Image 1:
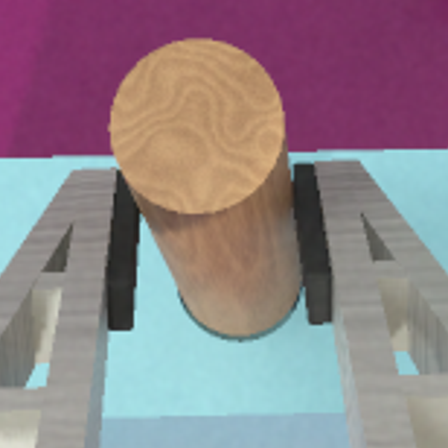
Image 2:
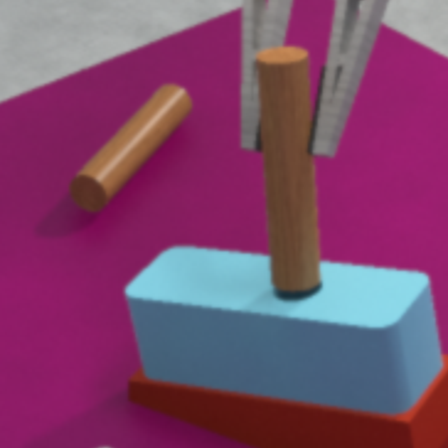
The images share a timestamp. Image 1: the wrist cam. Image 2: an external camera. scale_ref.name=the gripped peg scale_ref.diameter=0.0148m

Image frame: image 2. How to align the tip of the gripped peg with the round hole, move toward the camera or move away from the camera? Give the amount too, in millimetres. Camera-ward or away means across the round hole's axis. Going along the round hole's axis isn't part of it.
0 mm
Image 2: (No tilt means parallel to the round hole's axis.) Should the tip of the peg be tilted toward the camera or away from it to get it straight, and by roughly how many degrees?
Away from the camera, 4.6°
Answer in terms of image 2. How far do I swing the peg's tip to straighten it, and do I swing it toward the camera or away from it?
4.6°, away from the camera
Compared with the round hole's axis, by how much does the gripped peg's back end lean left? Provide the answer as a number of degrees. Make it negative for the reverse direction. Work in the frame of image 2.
-6.8
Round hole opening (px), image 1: [239, 277]
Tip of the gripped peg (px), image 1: [239, 269]
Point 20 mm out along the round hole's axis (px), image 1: [239, 220]
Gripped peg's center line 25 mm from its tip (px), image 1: [227, 228]
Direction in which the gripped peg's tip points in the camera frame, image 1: [0.07, 0.43, 0.90]
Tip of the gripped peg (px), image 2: [296, 280]
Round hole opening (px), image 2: [297, 288]
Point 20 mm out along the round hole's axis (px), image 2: [286, 229]
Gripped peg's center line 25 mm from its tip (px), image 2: [291, 201]
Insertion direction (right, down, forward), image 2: [0.16, 0.90, 0.40]
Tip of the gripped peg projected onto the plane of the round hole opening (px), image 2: [297, 288]
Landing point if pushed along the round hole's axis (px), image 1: [239, 276]
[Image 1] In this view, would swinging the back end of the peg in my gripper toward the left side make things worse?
Yes
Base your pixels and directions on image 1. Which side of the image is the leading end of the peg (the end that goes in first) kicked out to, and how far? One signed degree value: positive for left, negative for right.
-2.9°
